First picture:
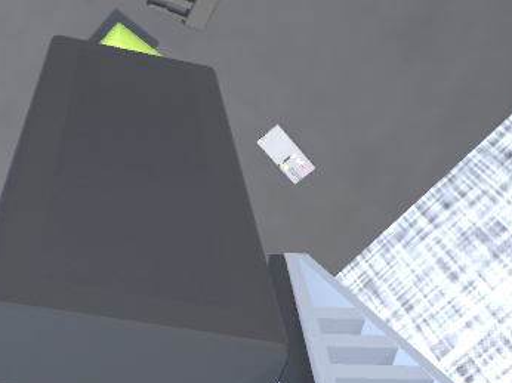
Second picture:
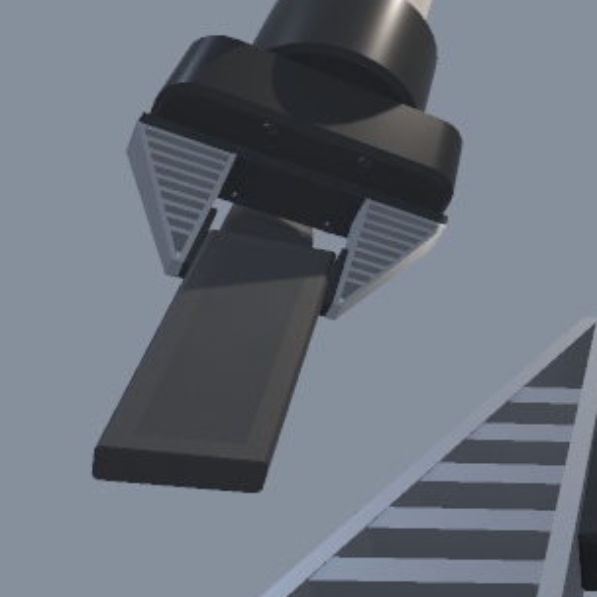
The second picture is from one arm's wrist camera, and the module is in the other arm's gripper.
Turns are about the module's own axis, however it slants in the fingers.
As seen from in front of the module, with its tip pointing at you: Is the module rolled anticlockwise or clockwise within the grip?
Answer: Anticlockwise

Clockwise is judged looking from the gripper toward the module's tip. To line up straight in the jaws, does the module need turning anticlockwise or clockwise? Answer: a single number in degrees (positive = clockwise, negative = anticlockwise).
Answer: -10

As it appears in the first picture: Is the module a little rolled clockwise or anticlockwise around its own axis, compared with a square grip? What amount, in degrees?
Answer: 10° clockwise
